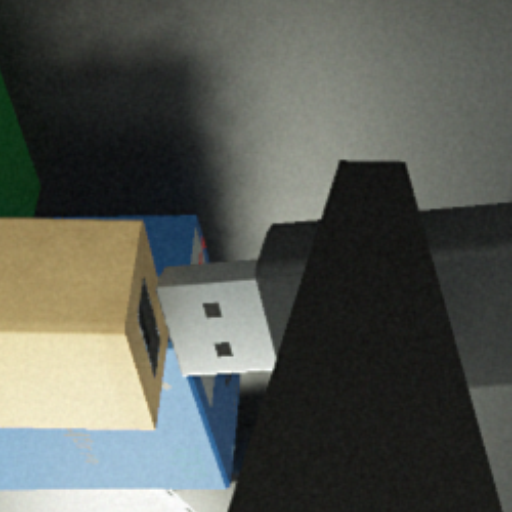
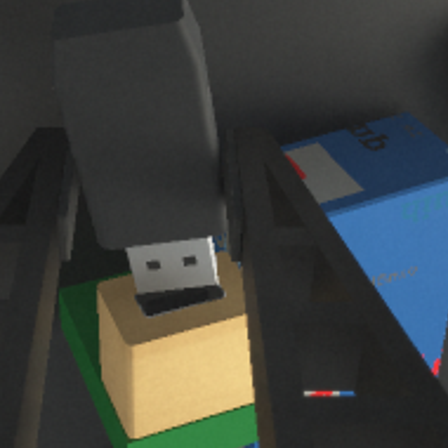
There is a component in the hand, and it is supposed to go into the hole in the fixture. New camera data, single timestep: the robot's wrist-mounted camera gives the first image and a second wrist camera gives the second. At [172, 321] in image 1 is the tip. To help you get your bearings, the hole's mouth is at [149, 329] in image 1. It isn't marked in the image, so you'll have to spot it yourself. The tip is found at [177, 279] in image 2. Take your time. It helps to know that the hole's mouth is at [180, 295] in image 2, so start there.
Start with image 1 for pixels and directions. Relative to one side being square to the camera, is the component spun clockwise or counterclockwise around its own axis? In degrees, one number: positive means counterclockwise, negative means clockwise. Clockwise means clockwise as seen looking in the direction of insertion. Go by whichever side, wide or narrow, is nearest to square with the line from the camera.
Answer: +34
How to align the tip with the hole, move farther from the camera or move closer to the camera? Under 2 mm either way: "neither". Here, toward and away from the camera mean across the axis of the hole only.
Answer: neither
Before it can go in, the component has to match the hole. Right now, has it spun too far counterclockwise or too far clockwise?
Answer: clockwise
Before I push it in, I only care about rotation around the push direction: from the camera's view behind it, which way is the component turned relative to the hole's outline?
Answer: Clockwise
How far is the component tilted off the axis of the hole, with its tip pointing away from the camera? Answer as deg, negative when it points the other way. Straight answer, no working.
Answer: +10
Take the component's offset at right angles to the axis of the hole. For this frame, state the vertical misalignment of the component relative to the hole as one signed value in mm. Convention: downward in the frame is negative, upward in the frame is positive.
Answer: +1 mm
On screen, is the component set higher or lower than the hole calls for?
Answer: higher
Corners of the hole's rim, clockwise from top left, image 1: [143, 277], [159, 340], [154, 377], [137, 316]
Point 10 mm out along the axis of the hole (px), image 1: [239, 330]
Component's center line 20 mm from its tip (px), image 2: [154, 177]
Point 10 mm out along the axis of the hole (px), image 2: [181, 243]
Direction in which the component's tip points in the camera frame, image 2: [0.17, 0.77, 0.62]
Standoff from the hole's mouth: 3 mm
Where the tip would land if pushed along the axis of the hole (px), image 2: [177, 291]
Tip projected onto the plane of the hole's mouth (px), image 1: [150, 321]
